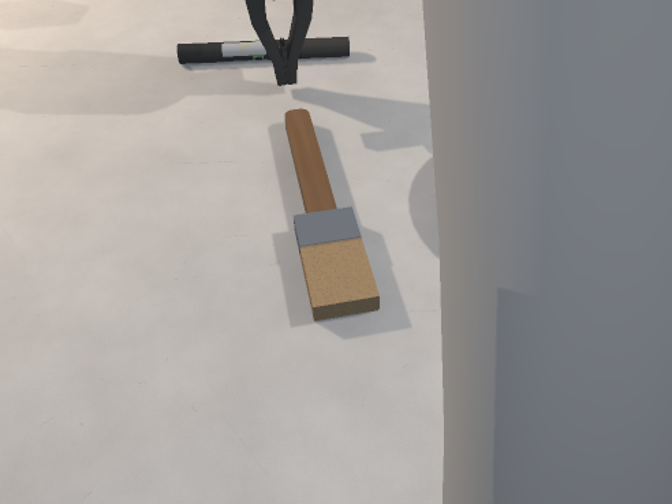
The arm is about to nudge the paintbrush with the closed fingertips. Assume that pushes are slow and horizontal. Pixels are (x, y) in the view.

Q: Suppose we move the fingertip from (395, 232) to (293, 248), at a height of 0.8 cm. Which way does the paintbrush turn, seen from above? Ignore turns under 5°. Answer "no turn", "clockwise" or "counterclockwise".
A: clockwise
